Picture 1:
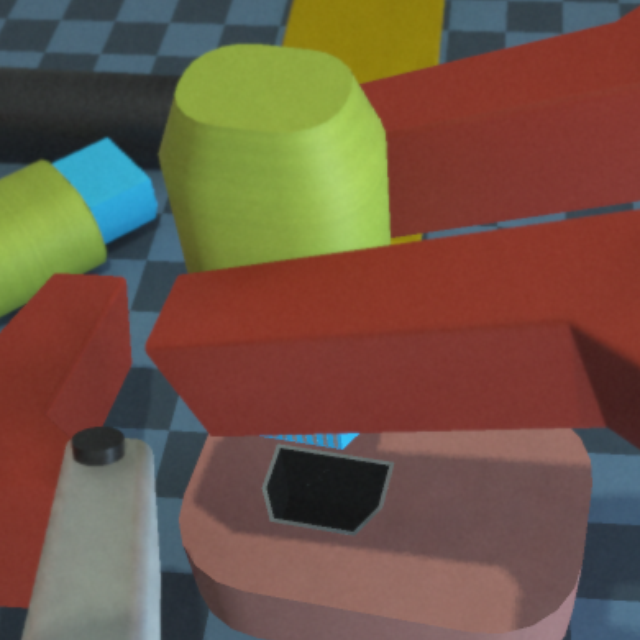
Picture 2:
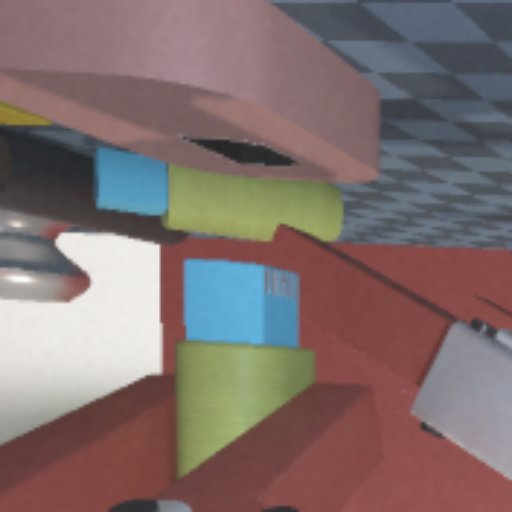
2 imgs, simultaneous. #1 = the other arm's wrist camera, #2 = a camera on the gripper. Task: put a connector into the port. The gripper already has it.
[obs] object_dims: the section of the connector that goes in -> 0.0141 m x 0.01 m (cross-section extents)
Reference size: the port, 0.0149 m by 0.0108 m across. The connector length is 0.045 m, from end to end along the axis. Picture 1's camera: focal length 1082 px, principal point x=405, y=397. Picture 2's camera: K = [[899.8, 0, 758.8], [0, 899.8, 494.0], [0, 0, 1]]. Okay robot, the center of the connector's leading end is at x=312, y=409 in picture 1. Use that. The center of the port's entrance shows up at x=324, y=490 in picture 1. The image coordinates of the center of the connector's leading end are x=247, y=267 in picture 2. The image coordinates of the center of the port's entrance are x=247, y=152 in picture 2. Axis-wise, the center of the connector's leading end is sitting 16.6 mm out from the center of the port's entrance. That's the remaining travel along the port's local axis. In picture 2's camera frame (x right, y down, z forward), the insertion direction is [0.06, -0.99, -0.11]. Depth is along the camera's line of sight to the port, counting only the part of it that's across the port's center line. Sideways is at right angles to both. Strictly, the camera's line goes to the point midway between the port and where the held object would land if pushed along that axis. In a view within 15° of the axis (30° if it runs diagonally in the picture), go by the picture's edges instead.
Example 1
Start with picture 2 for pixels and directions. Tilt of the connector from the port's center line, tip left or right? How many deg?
0°
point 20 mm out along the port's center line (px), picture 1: x=309, y=392
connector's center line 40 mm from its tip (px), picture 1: x=270, y=130
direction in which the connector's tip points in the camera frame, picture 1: [0.02, 0.62, 0.78]
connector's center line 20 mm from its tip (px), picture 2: x=248, y=400
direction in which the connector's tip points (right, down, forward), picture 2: [0.06, -0.99, -0.11]
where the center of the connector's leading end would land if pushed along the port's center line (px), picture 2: x=247, y=153
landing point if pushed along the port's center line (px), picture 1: x=323, y=489
